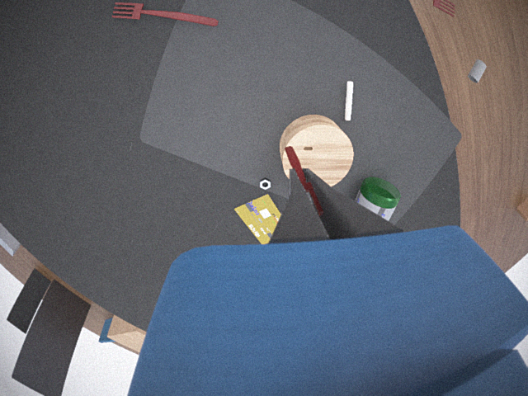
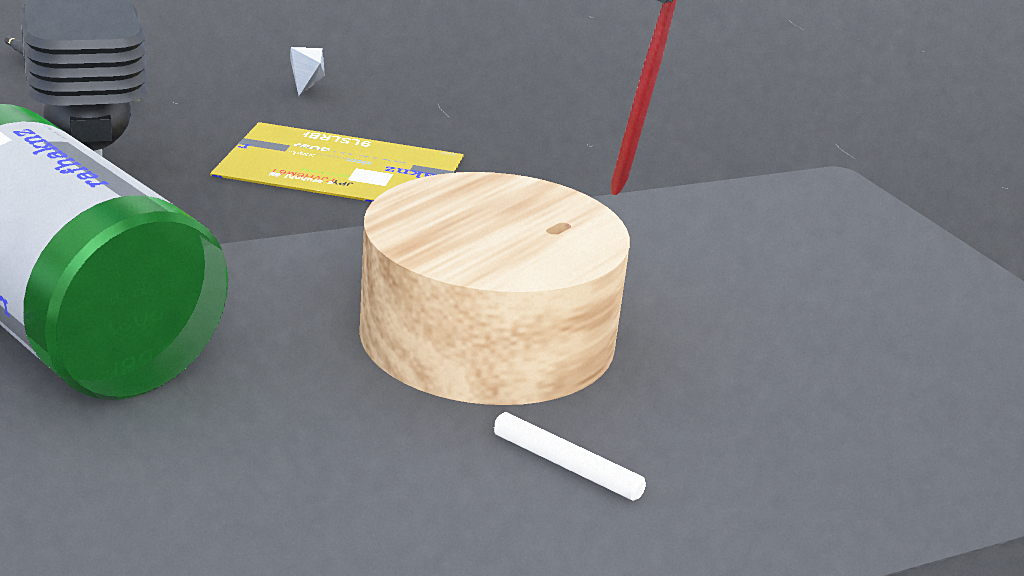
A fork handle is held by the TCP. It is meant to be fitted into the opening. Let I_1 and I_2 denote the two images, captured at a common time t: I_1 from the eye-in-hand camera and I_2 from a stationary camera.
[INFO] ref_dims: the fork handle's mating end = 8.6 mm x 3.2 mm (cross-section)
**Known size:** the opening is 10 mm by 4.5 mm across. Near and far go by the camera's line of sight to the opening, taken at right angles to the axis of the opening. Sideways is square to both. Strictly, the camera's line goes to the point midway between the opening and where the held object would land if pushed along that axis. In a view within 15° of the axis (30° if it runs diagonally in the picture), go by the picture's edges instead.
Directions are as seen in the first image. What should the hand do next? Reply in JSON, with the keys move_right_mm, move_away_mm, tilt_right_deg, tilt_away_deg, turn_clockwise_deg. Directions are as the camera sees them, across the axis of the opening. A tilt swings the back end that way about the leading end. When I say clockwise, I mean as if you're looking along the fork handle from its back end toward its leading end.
{"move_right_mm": 18.7, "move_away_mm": 13.4, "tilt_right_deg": -3, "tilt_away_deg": 8, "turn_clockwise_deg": 9}

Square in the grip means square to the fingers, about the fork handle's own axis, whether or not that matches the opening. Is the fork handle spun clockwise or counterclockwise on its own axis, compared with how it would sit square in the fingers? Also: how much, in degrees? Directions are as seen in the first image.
9° counterclockwise
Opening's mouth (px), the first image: (308, 148)
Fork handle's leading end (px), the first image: (288, 147)
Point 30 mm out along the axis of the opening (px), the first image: (314, 161)
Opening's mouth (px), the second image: (558, 228)
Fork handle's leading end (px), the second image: (616, 191)
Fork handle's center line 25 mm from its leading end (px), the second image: (636, 121)
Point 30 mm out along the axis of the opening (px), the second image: (569, 137)
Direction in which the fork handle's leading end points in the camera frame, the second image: [-0.20, 0.82, 0.54]
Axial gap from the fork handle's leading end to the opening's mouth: 7.2 mm
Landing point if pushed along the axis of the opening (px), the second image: (613, 212)
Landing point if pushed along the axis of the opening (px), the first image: (287, 144)

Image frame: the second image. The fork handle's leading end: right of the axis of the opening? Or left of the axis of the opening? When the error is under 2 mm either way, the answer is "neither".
Right
